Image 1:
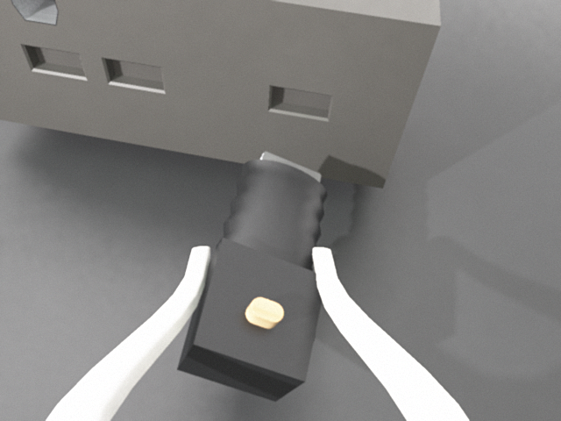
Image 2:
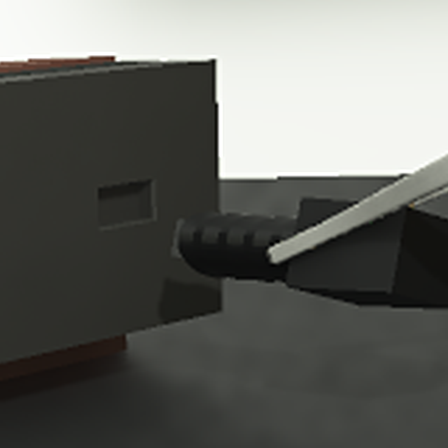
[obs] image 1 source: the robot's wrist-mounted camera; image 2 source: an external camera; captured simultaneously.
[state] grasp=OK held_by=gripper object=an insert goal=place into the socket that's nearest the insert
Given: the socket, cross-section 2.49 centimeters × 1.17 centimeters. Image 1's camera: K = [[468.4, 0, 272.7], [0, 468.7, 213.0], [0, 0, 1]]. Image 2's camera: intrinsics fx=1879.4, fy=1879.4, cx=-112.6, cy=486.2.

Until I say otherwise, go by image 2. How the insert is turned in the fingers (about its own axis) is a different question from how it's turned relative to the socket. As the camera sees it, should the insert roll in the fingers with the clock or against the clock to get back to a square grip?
against the clock
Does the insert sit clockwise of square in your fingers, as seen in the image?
Yes
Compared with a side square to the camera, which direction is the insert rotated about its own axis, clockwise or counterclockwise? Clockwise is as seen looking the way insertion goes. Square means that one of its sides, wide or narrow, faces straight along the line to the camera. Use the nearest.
Clockwise
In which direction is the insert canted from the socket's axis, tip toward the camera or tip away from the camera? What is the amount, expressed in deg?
0°
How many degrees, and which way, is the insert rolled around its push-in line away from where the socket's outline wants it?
17° clockwise.
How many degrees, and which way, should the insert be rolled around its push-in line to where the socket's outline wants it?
17° counterclockwise.
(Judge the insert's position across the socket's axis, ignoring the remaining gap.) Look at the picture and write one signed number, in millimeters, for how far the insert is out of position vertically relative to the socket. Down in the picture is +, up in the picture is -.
+11 mm
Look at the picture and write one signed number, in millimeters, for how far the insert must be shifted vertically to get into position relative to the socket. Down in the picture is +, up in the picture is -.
-11 mm
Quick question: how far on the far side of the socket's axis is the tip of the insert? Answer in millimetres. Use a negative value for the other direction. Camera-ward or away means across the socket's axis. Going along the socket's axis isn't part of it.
3
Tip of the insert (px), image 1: [287, 170]
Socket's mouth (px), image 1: [299, 103]
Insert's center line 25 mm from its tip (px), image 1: [276, 218]
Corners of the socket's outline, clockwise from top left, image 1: [271, 87], [331, 97], [327, 119], [270, 110]
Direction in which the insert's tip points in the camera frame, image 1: [0.19, -0.76, 0.62]
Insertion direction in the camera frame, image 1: [0.19, -0.76, 0.62]
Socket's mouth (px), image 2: [127, 204]
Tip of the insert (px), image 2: [198, 244]
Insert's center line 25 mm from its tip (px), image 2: [262, 248]
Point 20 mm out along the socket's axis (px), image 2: [174, 206]
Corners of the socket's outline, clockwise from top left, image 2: [99, 190], [153, 181], [154, 218], [101, 227]
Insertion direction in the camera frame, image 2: [-0.64, -0.15, 0.75]
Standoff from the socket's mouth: 29 mm
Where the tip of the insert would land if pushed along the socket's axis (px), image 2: [130, 239]
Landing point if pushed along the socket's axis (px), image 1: [299, 125]
